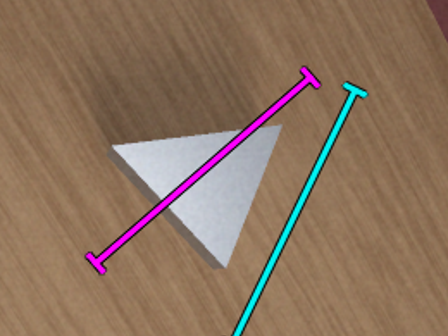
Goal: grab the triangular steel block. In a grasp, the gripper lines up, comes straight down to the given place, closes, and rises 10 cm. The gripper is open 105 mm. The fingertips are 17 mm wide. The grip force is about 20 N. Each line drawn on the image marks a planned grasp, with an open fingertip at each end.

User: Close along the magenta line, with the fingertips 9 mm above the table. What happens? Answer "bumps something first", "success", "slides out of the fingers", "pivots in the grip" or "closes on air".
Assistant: success
